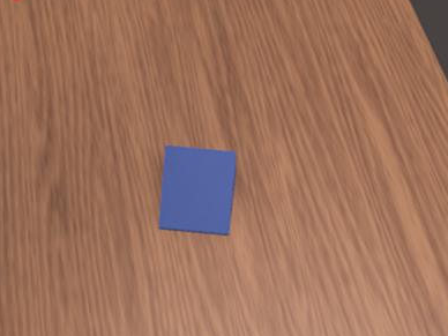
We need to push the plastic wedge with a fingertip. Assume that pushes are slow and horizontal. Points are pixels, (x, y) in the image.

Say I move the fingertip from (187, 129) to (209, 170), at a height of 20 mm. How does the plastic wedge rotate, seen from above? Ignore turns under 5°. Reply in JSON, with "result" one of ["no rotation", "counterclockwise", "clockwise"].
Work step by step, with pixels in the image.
In the image, it goes mostly down.
The center of mass is at (199, 185). Projected to the push's height, it's at (198, 179).
The push's line passes right of the center of mass.
Pushing down, right of the center of mass, turns it clockwise.
Answer: {"result": "clockwise"}
